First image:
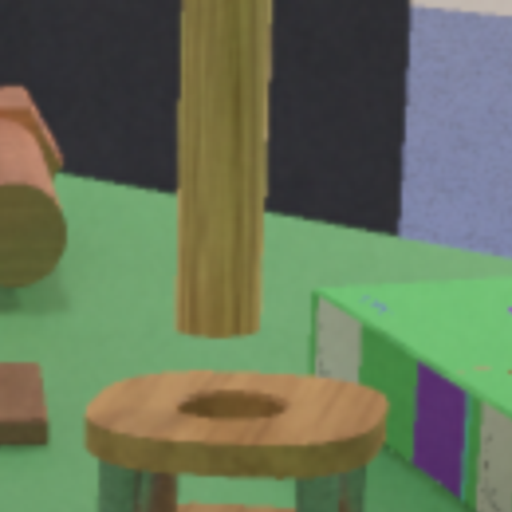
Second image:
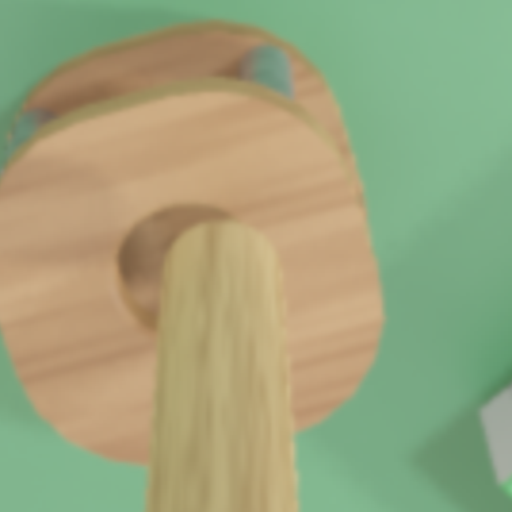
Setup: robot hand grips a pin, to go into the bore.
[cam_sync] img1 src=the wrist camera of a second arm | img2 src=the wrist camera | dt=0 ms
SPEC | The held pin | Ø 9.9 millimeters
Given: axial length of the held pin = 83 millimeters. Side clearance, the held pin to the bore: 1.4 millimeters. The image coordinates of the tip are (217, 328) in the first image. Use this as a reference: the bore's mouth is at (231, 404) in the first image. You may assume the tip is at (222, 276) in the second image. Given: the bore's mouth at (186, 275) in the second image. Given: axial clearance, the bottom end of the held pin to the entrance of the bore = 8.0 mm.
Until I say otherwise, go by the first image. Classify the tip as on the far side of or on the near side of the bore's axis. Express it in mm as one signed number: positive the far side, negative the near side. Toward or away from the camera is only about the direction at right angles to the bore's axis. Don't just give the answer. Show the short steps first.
The first image: tip at (217, 328), bore at (231, 404)
The second image: tip at (222, 276), bore at (186, 275)
Let g be the gap along the axis, d the offset away from the first image's camera, and s the offset to the right in the first image
s ≈ -1.9 mm
In the first image it looks 8.8 mm out along the axis: 0.97 g + 0.24 d = 8.8
In the second image it looks 3.0 mm across the axis (right is positive): 0.87 d + 0.49 s = 3.0
Solving: g = 8.0 mm, d = 4.5 mm
Answer: 4.5
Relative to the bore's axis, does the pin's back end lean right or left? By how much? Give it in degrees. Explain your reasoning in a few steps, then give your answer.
Tip at (217, 328)
30 mm back along its center line: (225, 65)
If it were straight, that would be at (225, 65)
The difference has a component of 0.0 px right
At about 8.89 px/mm, that's 0.0 / 8.89 = 0.0 mm
Its back end leans asin(0.0 / 30) = 0° that way
Answer: 0°
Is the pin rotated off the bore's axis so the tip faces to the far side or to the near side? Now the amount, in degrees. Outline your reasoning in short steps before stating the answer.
If it were straight, the pin would be seen about 77° from end-on
It's seen about 77° from end-on
Its back end leans 77 - 77 = 0°
Answer: 0°
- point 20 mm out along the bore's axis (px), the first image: (236, 232)
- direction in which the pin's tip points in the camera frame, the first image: [0.02, 0.92, 0.38]
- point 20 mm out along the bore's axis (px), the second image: (181, 386)
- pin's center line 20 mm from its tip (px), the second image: (221, 394)
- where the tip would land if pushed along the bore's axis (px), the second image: (222, 236)
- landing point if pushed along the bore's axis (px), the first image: (215, 395)
